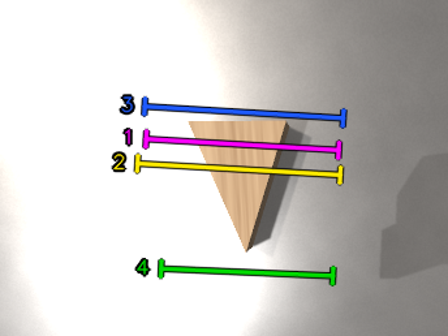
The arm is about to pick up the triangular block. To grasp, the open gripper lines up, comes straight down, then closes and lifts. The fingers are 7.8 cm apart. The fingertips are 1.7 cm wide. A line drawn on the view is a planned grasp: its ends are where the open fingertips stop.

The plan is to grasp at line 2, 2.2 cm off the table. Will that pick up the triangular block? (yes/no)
no
